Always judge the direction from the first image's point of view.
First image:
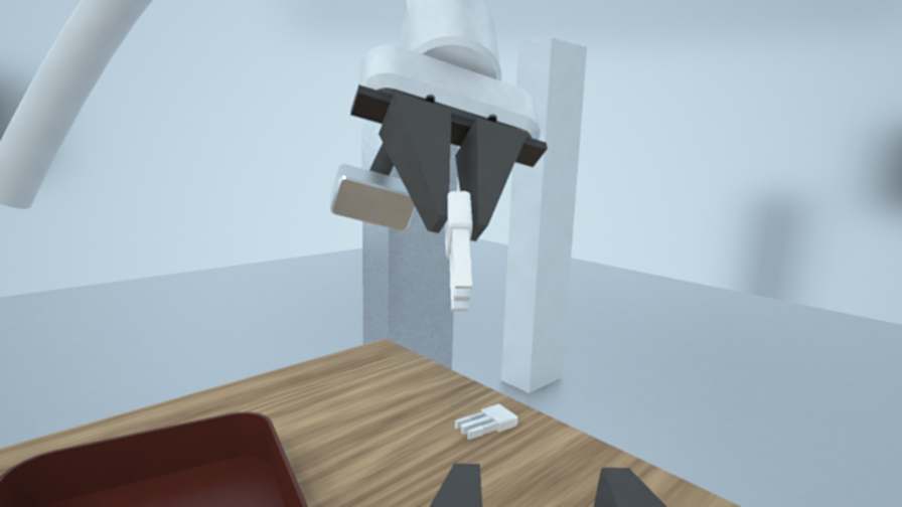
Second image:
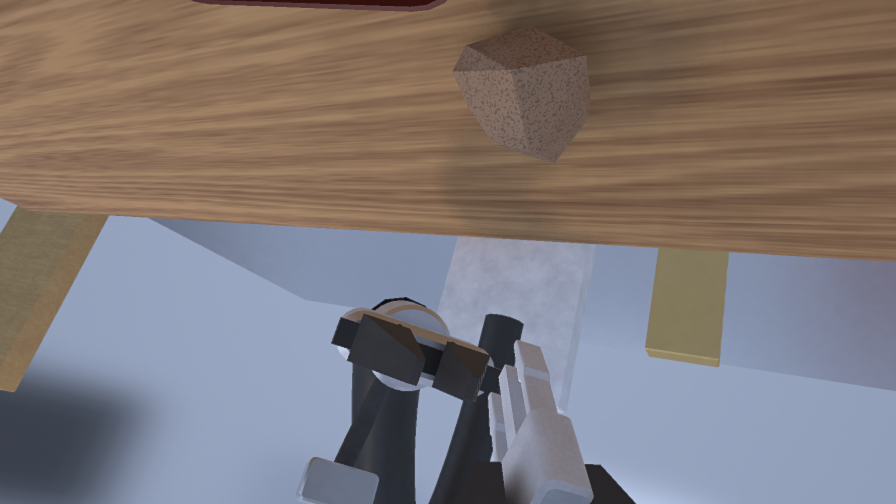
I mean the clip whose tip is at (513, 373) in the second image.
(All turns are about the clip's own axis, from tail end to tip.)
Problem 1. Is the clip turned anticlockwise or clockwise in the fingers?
Anticlockwise
